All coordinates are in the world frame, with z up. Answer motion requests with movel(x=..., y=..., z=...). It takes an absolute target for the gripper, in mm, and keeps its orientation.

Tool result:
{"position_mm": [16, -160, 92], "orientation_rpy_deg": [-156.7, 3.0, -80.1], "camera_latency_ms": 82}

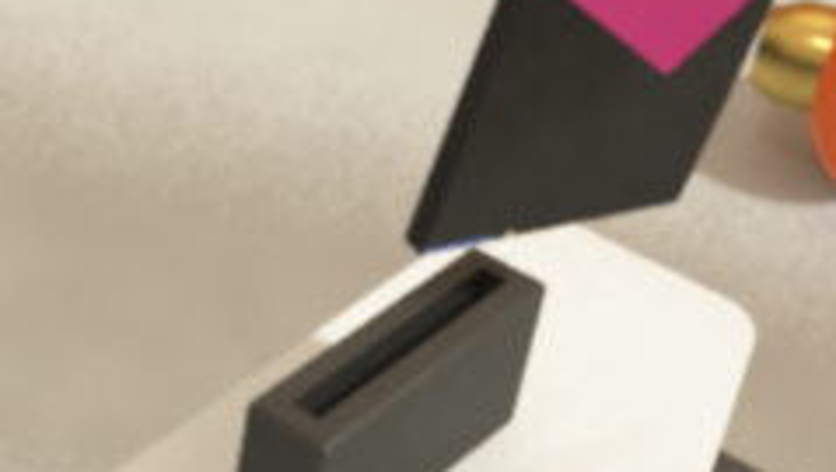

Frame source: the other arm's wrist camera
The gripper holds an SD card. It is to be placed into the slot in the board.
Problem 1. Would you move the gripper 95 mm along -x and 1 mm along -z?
movel(x=-79, y=-160, z=91)
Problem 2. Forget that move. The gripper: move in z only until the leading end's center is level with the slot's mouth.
movel(x=16, y=-160, z=81)
